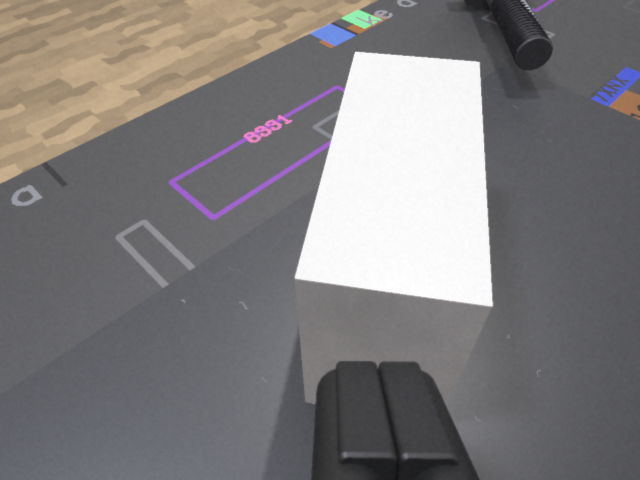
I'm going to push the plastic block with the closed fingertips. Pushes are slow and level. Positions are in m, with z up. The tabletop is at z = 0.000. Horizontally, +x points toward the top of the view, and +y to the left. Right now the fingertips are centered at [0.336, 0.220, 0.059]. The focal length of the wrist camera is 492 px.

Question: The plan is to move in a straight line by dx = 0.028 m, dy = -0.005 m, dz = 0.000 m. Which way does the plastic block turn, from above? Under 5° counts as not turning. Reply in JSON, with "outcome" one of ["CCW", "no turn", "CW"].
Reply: {"outcome": "no turn"}
